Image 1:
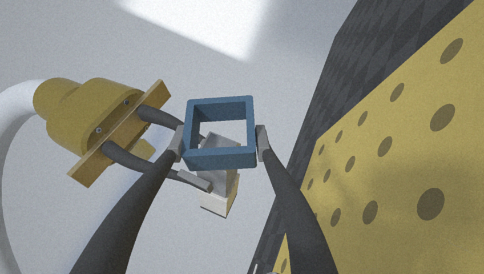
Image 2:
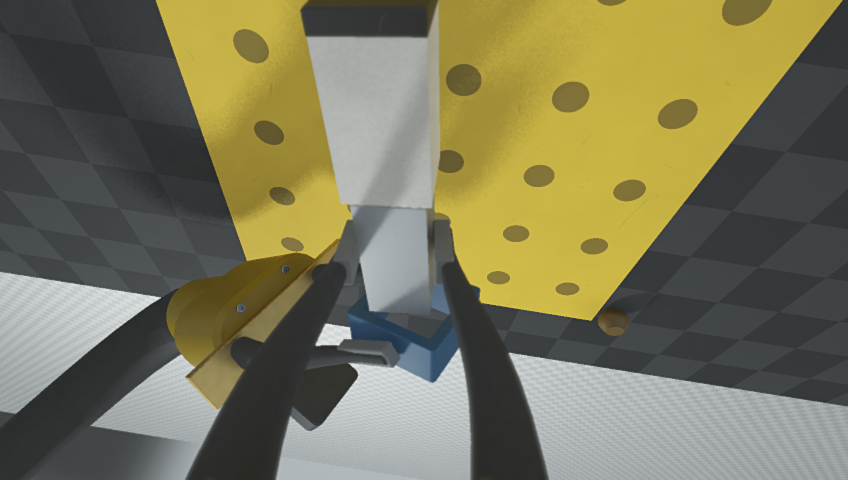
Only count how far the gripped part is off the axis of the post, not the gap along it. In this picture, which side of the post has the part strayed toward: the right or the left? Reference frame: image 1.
It has strayed toward the right.
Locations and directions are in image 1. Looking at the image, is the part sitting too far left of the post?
No
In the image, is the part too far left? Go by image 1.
No
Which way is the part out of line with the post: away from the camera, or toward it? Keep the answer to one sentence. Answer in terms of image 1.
It is out of line away from the camera.
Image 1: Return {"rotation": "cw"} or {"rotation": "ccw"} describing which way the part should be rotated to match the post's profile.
{"rotation": "cw"}
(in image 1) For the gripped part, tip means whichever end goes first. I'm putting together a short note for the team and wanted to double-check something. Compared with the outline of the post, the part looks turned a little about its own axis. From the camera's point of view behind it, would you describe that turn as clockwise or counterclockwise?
Counterclockwise
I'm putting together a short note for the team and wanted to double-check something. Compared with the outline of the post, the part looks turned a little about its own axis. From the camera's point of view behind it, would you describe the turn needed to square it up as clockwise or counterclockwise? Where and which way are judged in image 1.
Clockwise
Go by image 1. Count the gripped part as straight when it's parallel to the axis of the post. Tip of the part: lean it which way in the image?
Left
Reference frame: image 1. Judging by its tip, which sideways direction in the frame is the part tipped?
Right
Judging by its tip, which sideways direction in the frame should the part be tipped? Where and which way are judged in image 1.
Left
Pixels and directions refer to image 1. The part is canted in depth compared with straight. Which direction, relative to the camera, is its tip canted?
Toward the camera
